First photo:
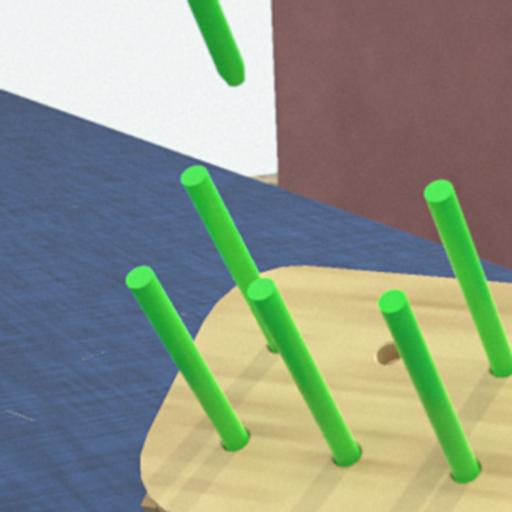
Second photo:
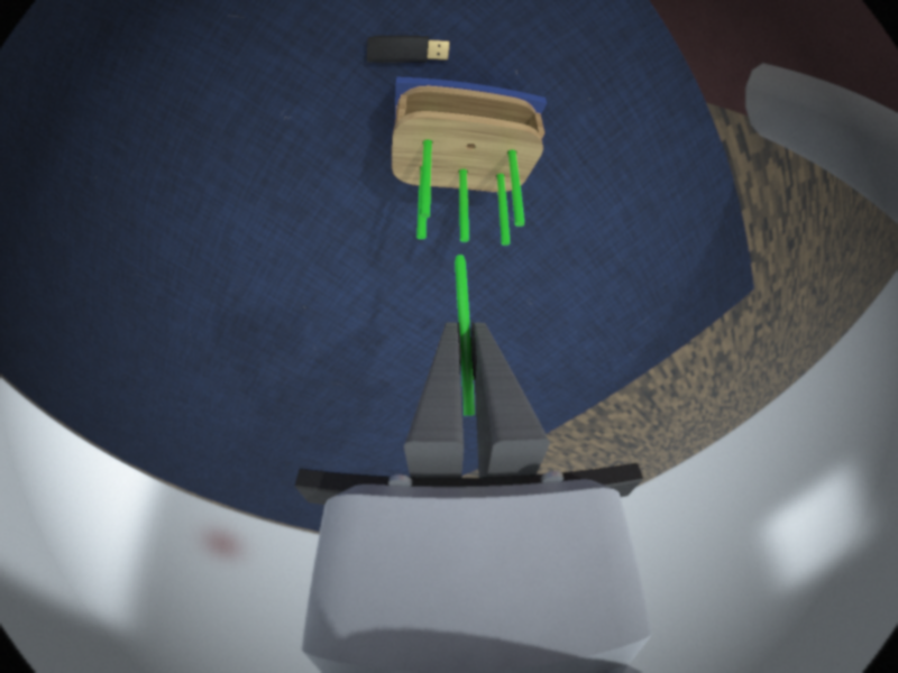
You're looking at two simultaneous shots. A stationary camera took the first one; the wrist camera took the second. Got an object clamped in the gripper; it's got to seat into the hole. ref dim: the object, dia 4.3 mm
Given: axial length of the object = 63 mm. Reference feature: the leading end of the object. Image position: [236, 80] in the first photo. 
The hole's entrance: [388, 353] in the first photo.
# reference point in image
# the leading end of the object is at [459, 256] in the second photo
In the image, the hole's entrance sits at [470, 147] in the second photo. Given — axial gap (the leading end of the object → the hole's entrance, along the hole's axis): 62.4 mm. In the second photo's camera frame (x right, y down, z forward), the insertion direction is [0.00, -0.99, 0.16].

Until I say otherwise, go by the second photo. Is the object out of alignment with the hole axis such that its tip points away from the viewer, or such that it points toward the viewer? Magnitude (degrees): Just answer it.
2° toward
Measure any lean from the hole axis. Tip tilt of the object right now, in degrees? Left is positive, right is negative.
+3°
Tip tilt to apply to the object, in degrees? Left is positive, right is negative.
-3°
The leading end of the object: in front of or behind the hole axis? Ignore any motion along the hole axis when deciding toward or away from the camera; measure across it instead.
In front
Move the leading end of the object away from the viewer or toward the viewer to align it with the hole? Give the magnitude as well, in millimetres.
3.5 mm away
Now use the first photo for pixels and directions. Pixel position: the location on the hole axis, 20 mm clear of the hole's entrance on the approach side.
[355, 278]
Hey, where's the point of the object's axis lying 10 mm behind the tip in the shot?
[215, 30]
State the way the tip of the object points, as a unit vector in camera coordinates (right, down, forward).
[0.22, 0.61, 0.76]
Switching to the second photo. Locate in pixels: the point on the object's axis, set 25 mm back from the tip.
[463, 316]
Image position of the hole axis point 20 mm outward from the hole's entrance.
[472, 177]
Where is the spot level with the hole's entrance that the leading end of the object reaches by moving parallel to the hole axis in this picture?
[458, 142]
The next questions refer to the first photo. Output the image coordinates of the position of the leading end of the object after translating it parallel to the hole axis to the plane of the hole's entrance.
[357, 340]
